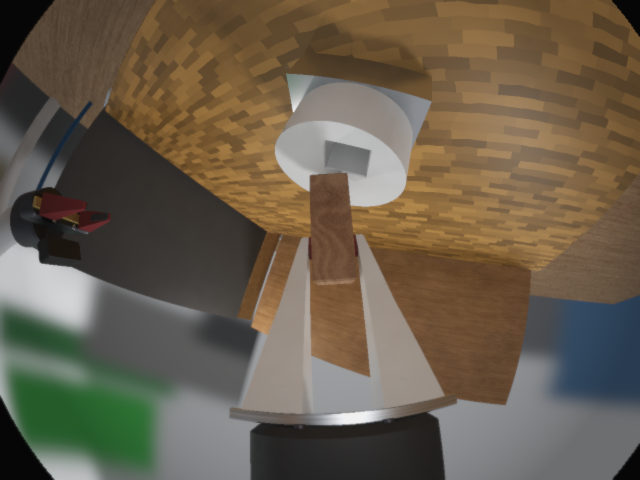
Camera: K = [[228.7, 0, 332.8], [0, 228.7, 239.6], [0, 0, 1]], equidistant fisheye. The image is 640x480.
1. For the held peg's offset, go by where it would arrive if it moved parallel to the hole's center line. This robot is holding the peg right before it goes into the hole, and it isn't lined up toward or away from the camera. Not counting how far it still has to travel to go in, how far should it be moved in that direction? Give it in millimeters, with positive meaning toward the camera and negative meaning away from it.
+20.8 mm

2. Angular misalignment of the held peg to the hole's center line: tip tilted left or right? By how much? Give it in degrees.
20 deg left

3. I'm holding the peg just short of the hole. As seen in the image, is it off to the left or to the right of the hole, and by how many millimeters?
To the left, 6.2 mm

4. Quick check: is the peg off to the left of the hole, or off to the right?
It's off to the left.

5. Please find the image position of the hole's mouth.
(346, 159)

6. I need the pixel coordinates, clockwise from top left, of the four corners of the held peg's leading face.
(311, 174), (345, 172), (344, 188), (314, 190)

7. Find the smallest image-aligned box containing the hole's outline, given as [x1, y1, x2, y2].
[324, 140, 370, 177]

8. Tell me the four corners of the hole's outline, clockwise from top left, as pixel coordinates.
(324, 140), (370, 151), (364, 177), (325, 167)

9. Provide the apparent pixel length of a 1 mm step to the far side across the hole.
0.9

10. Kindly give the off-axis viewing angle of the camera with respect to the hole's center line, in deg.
53

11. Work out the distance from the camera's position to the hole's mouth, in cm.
16.1 cm

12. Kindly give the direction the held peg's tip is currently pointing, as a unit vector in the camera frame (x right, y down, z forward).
[-0.06, -0.96, 0.27]

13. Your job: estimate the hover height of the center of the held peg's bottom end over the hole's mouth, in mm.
9.7

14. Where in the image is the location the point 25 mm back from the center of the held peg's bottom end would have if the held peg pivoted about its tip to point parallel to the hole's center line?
(318, 210)

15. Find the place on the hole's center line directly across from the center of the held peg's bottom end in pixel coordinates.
(342, 170)

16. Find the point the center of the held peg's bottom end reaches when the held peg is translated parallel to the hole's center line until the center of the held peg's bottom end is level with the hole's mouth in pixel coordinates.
(332, 171)
